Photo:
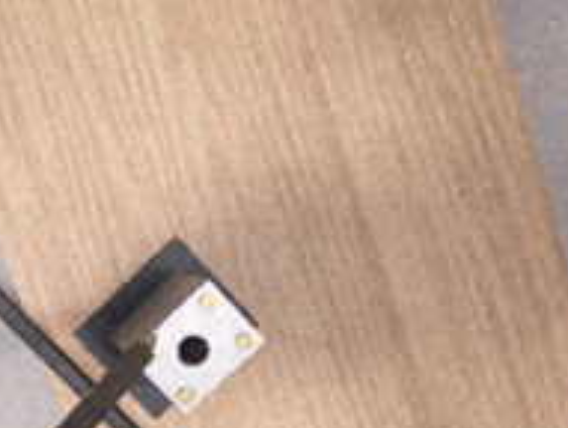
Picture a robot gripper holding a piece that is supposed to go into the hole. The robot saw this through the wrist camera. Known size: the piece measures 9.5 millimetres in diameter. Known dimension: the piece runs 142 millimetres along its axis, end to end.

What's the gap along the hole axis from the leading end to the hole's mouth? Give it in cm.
Can't tell exactly from this far: about 0.00 to 1.40 cm. A closer look would help.
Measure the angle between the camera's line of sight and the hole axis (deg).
15 deg
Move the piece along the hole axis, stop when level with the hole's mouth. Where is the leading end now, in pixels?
(156, 333)
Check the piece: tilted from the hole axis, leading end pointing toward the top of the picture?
Yes
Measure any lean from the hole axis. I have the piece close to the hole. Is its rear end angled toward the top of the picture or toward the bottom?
Bottom
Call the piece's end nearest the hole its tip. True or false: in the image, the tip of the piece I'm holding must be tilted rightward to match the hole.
False
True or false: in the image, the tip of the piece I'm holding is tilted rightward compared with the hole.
True
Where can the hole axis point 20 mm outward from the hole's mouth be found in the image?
(206, 359)
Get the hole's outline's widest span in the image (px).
30 px
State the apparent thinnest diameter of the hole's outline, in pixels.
29 px
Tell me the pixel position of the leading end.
(157, 334)
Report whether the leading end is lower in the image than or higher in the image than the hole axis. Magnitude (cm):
Higher, 0.62 cm
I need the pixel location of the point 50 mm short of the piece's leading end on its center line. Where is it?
(106, 392)
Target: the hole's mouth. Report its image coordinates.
(193, 350)
